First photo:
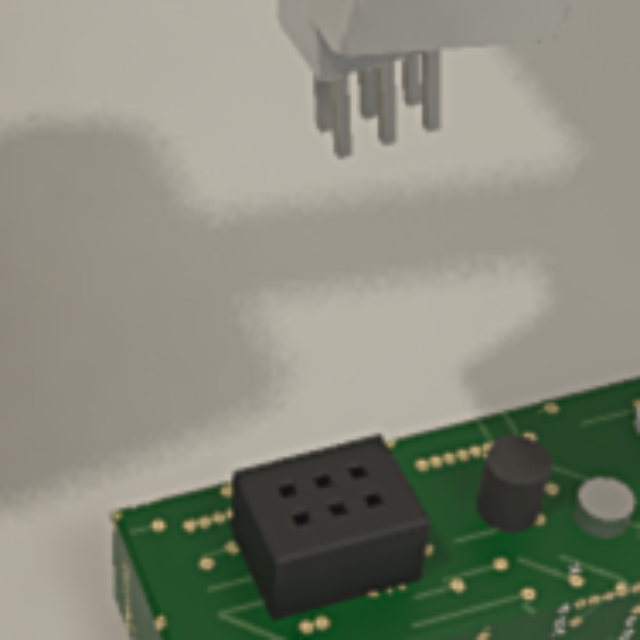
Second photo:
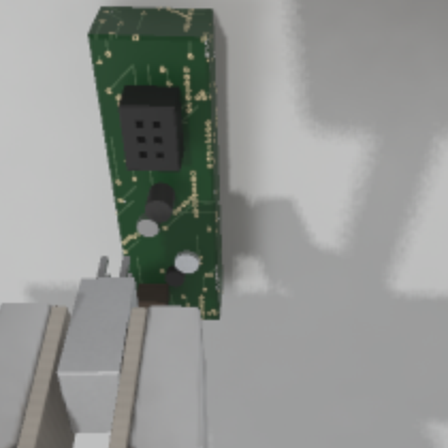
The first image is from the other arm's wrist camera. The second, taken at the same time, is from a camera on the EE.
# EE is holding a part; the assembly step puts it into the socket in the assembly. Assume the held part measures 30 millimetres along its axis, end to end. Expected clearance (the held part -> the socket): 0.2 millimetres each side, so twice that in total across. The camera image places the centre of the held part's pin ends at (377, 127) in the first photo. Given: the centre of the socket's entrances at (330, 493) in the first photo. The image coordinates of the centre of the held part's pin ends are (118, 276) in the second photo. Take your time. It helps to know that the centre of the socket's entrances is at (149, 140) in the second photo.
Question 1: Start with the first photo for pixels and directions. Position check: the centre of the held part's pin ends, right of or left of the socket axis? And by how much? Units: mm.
right, 1 mm
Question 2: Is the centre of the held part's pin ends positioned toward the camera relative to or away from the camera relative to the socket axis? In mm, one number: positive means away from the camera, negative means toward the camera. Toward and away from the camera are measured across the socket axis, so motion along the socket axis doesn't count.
1
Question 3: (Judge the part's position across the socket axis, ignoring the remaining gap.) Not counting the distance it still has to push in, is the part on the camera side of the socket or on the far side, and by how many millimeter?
On the far side, 1 mm.
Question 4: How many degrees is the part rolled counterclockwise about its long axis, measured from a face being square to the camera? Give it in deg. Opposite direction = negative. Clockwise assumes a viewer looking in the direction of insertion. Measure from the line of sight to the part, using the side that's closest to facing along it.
22
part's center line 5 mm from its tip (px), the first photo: (376, 71)
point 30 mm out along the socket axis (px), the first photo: (356, 254)
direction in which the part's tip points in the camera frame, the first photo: [0.13, 0.70, 0.70]
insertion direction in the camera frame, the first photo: [0.02, 0.68, 0.73]
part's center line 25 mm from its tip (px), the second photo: (99, 379)
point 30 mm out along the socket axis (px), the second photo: (127, 227)
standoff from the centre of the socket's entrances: 42 mm
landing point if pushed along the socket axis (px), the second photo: (151, 144)
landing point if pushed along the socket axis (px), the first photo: (337, 489)
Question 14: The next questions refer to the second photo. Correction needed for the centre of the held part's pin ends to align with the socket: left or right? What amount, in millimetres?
left, 1 mm
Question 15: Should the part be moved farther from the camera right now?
No
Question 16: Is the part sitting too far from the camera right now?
Yes
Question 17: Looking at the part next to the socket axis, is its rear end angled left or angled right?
right
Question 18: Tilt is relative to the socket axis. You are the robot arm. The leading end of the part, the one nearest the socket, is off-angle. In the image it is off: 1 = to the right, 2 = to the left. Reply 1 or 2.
2
